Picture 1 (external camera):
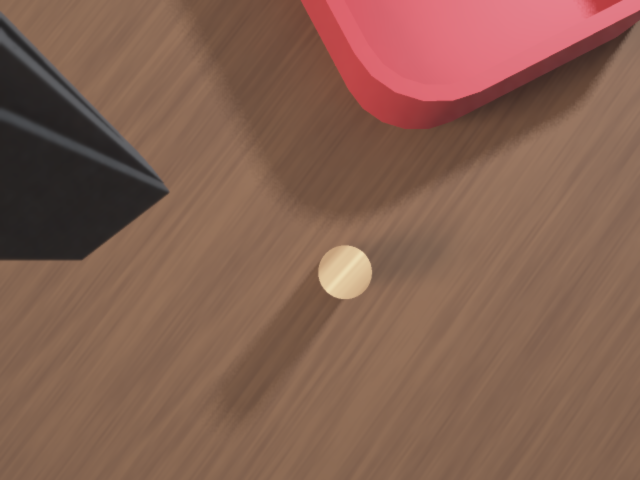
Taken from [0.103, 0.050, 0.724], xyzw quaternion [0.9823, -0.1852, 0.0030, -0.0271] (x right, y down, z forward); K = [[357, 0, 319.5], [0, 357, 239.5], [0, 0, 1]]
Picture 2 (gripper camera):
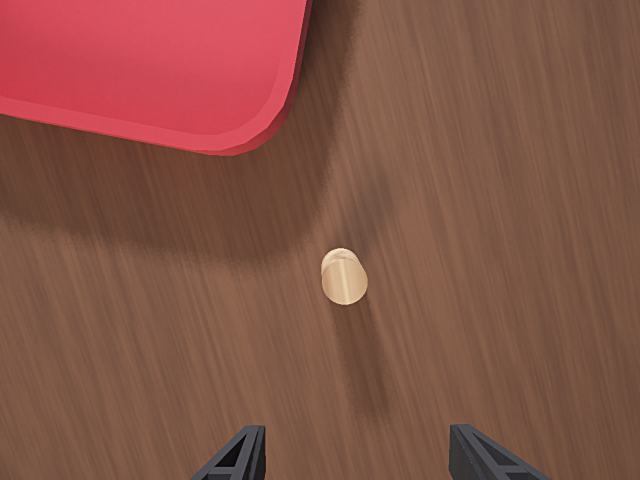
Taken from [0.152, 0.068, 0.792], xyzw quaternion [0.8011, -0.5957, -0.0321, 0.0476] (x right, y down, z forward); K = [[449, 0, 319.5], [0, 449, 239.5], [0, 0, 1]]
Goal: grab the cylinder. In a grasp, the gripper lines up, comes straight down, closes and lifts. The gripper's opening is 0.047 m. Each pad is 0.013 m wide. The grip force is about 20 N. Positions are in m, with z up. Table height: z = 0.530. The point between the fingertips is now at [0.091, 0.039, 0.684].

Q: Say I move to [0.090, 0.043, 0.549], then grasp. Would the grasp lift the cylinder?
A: No

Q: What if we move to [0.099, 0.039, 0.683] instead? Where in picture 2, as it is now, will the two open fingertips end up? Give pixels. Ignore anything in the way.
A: [274, 418] and [457, 417]
